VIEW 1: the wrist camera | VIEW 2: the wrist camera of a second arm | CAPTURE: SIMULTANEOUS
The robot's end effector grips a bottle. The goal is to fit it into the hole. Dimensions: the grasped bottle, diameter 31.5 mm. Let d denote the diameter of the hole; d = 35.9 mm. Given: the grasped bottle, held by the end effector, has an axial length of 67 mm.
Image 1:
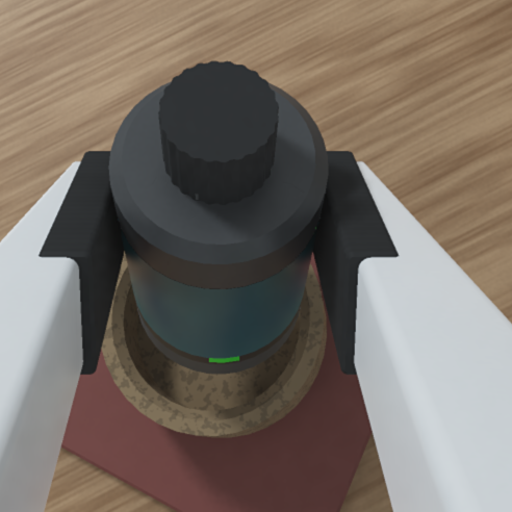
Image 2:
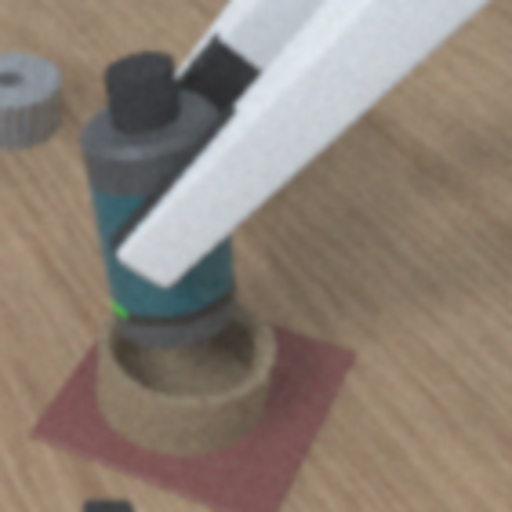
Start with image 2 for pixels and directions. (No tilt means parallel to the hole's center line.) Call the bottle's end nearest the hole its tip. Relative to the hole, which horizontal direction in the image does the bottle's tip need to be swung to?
Left
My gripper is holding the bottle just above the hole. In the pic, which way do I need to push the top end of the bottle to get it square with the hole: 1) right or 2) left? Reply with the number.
1
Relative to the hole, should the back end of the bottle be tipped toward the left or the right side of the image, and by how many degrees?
Toward the right side, 12 degrees
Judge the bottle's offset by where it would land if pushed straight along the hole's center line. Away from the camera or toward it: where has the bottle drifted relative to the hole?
Away from it
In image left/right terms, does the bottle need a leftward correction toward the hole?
No
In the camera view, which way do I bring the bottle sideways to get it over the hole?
To the right
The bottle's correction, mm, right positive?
3.1 mm
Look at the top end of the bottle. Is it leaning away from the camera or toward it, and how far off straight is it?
Away from the camera, 7 degrees
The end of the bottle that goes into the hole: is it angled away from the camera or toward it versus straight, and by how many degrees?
Toward the camera, 7°
